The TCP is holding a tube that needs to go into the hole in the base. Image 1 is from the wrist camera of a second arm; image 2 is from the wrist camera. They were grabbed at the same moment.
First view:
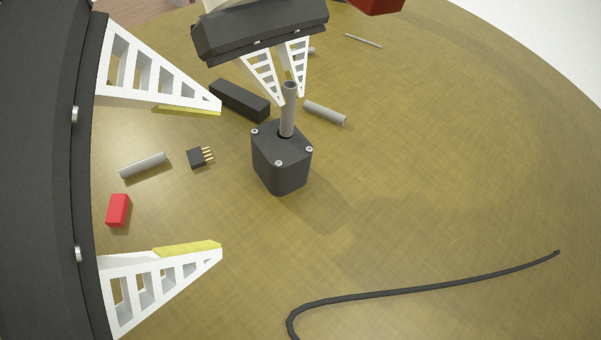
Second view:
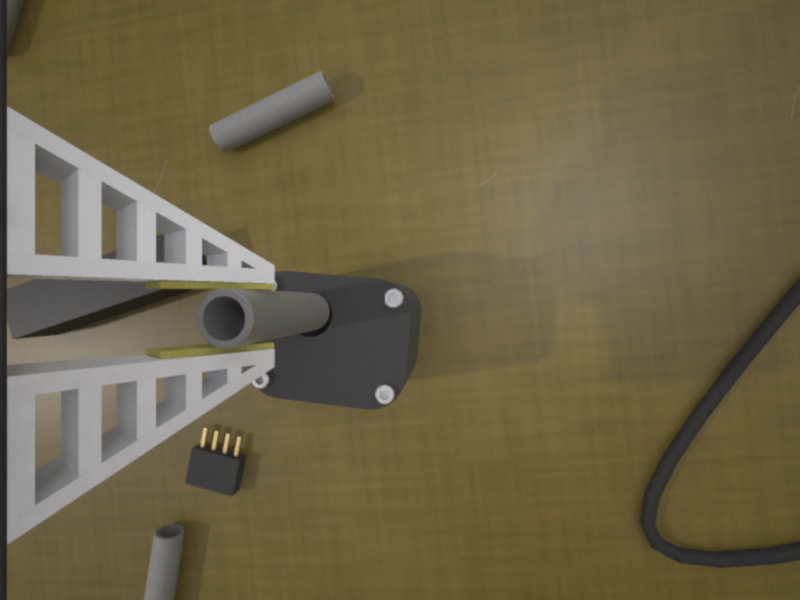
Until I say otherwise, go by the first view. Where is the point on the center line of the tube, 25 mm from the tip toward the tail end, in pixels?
(287, 110)
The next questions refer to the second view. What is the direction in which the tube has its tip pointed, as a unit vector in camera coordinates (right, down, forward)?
[0.12, 0.00, 0.99]
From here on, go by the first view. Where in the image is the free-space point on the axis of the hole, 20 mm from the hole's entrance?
(285, 116)
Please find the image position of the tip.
(286, 132)
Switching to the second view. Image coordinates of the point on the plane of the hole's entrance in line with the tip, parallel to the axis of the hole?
(312, 311)
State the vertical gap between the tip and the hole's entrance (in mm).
1
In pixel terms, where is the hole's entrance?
(310, 314)
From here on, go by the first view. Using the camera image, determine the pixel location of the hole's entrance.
(284, 133)
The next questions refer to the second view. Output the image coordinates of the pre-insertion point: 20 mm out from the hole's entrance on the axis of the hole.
(284, 317)
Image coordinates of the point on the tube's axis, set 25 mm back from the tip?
(278, 314)
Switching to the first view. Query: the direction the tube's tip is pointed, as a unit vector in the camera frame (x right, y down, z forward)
[-0.09, 0.59, 0.80]
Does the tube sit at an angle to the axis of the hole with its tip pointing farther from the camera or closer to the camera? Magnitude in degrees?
0°
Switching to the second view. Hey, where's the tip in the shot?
(311, 311)
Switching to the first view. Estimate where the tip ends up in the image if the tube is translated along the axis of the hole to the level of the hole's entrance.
(286, 133)
